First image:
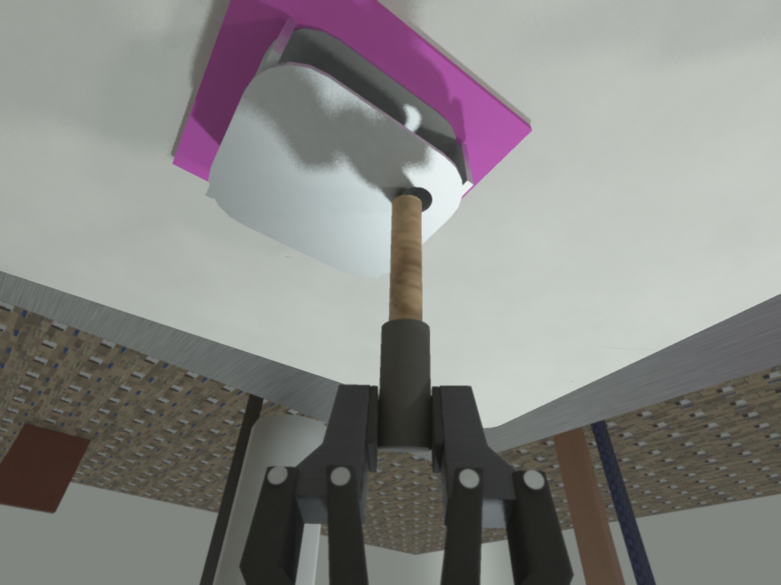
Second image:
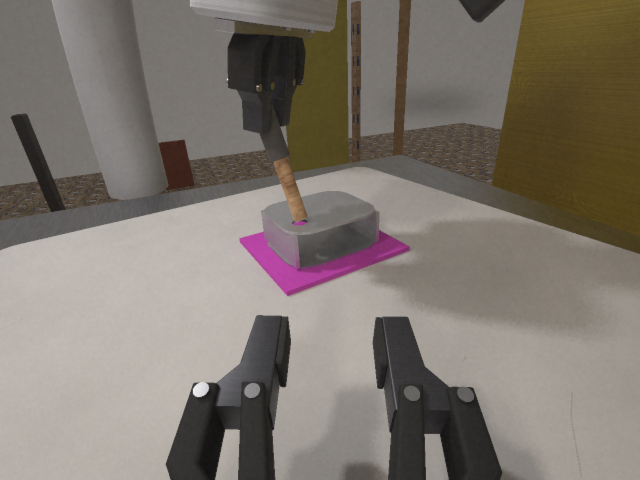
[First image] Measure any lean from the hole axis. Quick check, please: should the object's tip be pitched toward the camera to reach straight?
No
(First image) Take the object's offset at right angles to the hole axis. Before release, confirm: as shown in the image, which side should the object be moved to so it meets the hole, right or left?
Right
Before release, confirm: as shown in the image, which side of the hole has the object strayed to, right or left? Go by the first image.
Left
